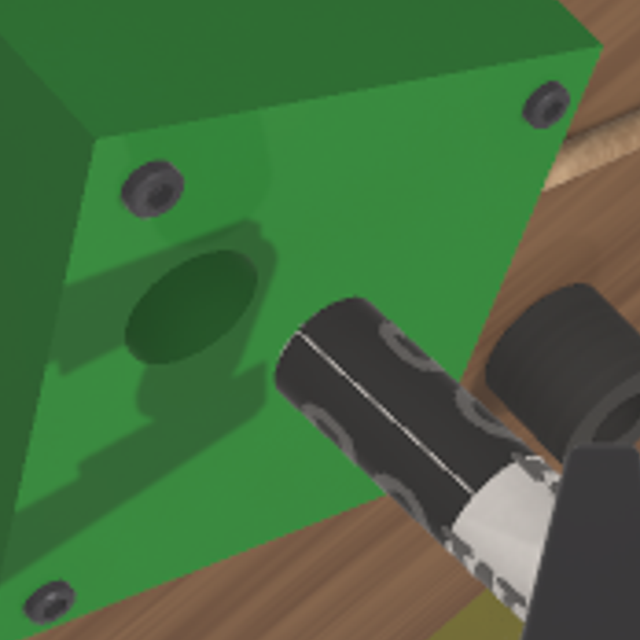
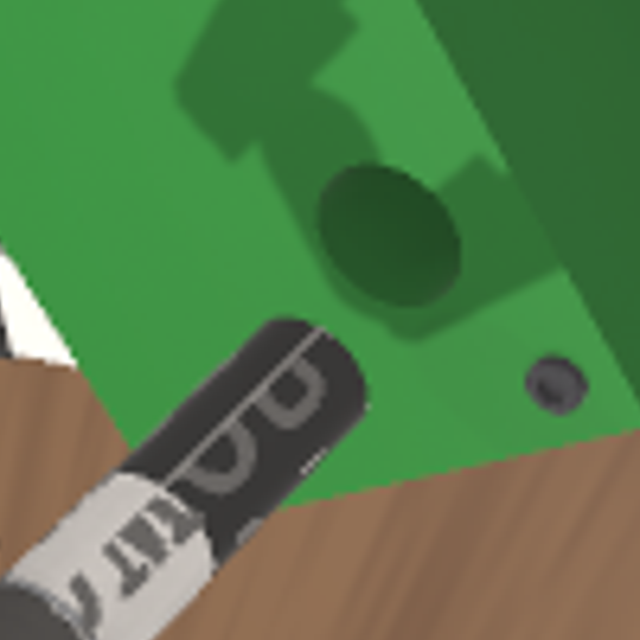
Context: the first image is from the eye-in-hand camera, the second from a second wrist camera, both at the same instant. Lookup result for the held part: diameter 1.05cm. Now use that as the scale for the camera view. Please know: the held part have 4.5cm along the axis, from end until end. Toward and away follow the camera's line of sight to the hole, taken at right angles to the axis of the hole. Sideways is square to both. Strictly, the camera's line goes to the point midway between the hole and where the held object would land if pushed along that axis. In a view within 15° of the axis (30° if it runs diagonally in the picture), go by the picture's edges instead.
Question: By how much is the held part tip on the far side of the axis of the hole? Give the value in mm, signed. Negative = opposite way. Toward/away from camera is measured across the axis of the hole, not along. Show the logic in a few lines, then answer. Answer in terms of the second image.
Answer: The second image: leading end at (312, 371), hole at (388, 236)
The first image: leading end at (321, 343), hole at (192, 308)
Let g be the gap along the axis, d the offset away from the second image's camera, and s the offset to the right in the second image
s ≈ 3.0 mm
In the second image it looks 11.2 mm out along the axis: 0.68 g + 0.73 d - 0.01 s = 11.2
In the first image it looks 5.9 mm across the axis (right is positive): 0.96 d + 0.29 s = 5.9
Solving: g = 10.9 mm, d = 5.2 mm
Answer: +5.2

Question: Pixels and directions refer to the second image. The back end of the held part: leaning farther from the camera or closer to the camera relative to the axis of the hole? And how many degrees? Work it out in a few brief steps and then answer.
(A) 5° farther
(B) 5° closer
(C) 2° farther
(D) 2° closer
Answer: If it were straight, the held part would be seen about 47° from end-on
It's seen about 52° from end-on
Its back end leans 52 - 47 = 5° farther from the camera, so its leading end points closer to the camera
Answer: A
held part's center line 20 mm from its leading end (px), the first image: (491, 501)
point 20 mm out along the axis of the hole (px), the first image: (339, 471)
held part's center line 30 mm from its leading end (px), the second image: (71, 615)
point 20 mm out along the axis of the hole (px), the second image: (253, 374)
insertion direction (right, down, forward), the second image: [0.57, -0.57, 0.59]
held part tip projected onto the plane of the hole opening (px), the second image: (381, 298)
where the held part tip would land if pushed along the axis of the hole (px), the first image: (242, 257)
